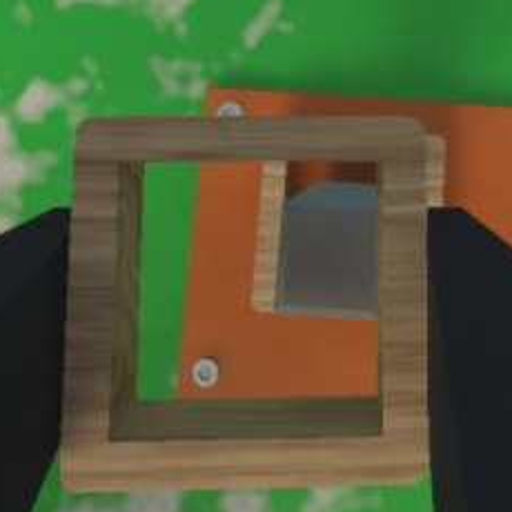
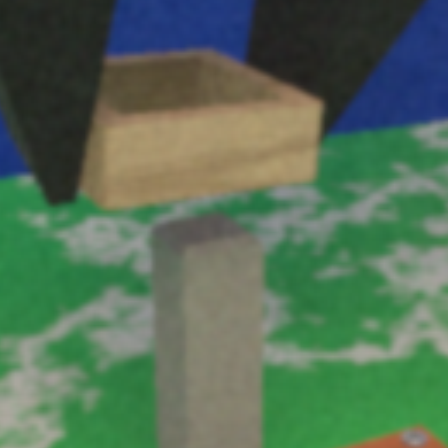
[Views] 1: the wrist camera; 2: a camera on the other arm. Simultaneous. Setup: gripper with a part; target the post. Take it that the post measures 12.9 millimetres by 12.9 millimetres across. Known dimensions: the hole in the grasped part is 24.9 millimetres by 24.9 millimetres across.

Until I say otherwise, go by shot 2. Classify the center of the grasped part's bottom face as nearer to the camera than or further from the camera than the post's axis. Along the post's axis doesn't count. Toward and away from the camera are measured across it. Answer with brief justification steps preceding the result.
Leading end at [161, 158], post at [205, 227]
Gap along the axis ≈ 12.2 mm
Pushed straight on, it lands at [164, 235]
Its miss has a component of 6.5 px nearer to the camera
Scale that way ≈ 2.5 px/mm
Offset = 6.5 / 2.5 = 2.6 mm
=> Nearer
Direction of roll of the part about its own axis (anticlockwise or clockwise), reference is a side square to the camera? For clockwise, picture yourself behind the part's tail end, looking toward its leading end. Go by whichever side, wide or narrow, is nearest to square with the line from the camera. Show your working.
Across its leading end, its midline runs from [55, 171] to [259, 146]
Square to the camera, that would run from [48, 153] to [275, 163]
So it's rolled about 27° anticlockwise
=> Anticlockwise
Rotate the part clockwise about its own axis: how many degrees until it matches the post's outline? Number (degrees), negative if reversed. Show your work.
Across its leading end, its midline runs from [55, 171] to [259, 146]
Matched to the post, that would run from [52, 168] to [262, 148]
So it's rolled about 4° anticlockwise
=> 4
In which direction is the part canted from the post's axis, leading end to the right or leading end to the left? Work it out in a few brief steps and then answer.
Leading end at [161, 158]
10 mm back along its center line: [164, 91]
If it were straight, that would be at [158, 91]
The difference has a component of 5.4 px to the right
At about 7.0 px/mm, that's 5.4 / 7.0 = 0.8 mm
Its tail end leans asin(0.8 / 10) = 5° that way, so its leading end points to the left
=> Left
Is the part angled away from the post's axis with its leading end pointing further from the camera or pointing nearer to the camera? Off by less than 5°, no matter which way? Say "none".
none
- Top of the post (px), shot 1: [330, 263]
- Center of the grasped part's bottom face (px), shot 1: [259, 274]
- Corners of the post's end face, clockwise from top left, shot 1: [290, 215], [376, 221], [370, 311], [283, 305]
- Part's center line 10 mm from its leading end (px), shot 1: [250, 295]
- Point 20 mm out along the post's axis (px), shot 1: [316, 292]
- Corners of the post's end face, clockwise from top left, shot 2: [160, 222], [221, 211], [251, 233], [187, 245]
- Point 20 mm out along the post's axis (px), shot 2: [201, 99]
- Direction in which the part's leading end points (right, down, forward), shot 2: [-0.01, 0.94, 0.34]
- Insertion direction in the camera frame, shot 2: [0.07, 0.94, 0.33]
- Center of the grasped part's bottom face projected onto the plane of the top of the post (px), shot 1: [274, 258]
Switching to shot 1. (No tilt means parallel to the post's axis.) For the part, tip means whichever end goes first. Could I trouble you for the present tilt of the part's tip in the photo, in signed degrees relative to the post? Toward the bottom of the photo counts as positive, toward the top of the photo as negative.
-2°
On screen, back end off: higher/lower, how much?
Lower, 2°
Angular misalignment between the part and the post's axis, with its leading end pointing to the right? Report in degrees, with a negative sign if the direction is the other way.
-4
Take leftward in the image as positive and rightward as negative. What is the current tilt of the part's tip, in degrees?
4°
